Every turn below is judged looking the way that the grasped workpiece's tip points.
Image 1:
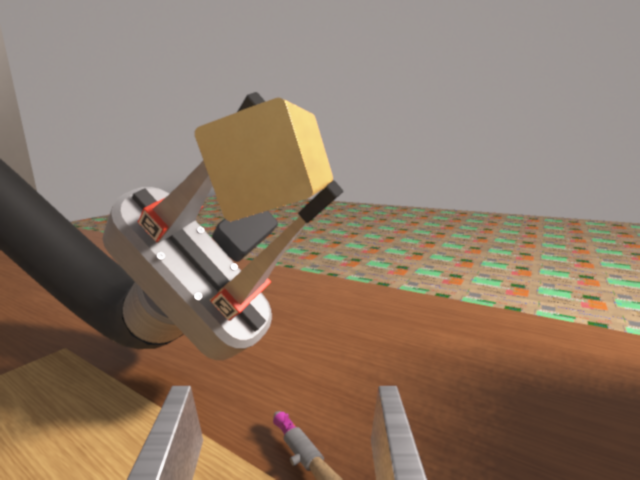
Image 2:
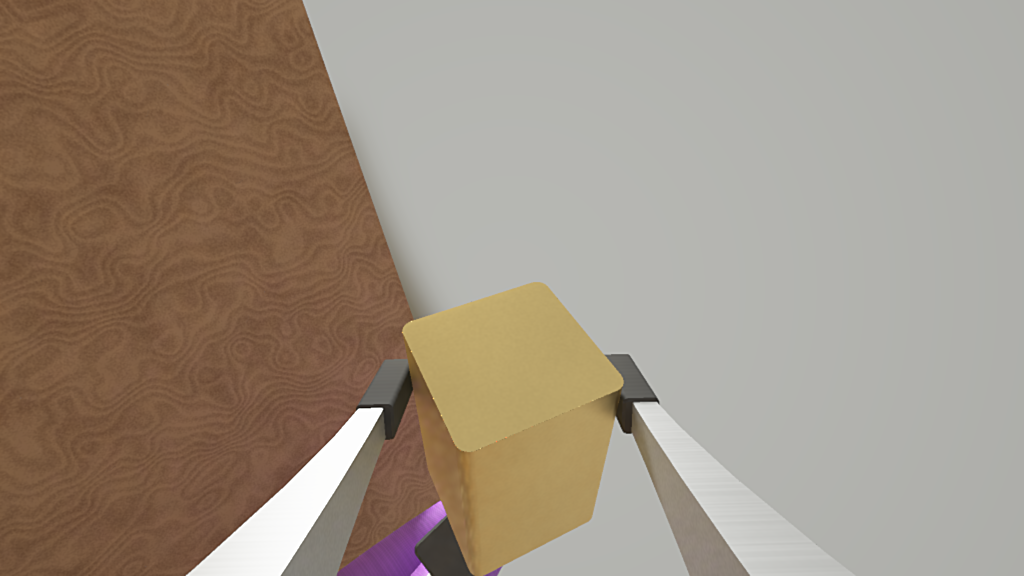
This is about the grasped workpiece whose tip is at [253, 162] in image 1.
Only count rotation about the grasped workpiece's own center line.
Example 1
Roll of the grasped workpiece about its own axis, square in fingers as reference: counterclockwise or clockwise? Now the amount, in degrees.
counterclockwise, 25.0°
